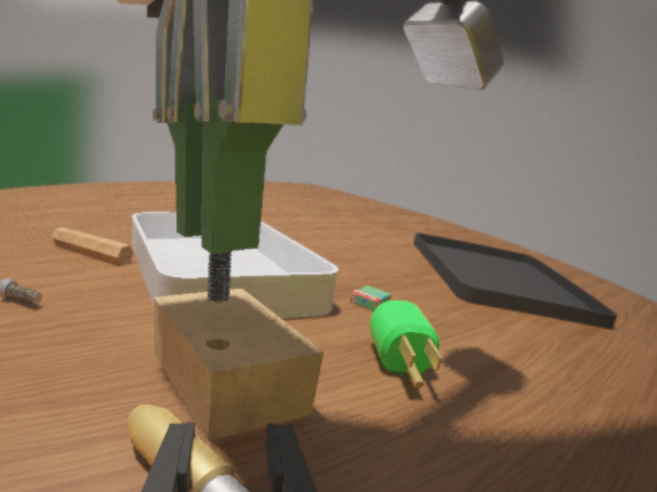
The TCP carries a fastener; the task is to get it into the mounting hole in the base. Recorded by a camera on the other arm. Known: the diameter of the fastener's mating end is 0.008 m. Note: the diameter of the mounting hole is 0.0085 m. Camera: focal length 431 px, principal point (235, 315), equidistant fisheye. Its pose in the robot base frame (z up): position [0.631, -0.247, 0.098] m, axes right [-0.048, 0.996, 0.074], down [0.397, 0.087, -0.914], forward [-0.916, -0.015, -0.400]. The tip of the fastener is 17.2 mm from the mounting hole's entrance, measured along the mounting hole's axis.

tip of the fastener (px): (218, 299)
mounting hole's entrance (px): (217, 344)
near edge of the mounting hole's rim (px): (217, 349)
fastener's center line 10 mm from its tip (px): (219, 270)
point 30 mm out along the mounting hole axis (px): (223, 262)
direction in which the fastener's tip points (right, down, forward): [-0.05, 0.92, 0.39]
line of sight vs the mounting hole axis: 62 deg
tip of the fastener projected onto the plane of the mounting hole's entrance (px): (215, 344)
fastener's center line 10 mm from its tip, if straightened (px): (220, 270)

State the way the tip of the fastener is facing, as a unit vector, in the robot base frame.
[0.01, 0.02, -1.00]

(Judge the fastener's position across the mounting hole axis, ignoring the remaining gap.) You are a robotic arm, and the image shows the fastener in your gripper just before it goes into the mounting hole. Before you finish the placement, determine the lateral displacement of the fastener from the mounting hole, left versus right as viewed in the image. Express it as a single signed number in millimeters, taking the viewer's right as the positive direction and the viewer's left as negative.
-1 mm

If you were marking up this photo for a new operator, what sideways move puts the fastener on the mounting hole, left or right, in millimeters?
Right, 1 mm

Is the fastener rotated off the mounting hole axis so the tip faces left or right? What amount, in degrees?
right, 1 deg

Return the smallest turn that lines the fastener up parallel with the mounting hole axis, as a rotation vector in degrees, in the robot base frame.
[-1, 1, 0]

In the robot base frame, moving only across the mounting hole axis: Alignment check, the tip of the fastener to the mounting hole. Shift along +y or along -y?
+y
